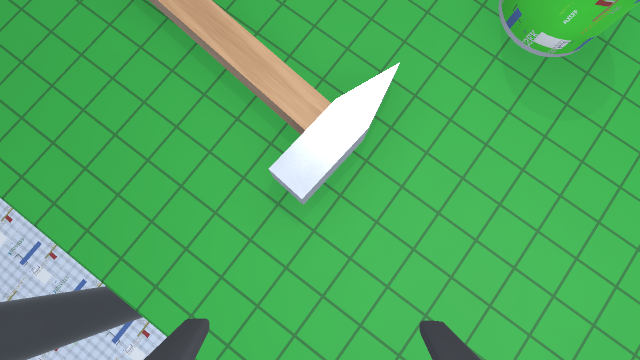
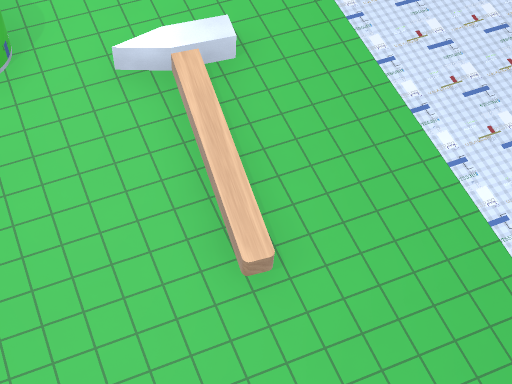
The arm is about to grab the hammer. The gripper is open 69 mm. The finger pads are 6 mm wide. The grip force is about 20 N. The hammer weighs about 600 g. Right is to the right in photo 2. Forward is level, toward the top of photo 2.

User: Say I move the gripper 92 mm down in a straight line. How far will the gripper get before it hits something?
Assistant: All the way
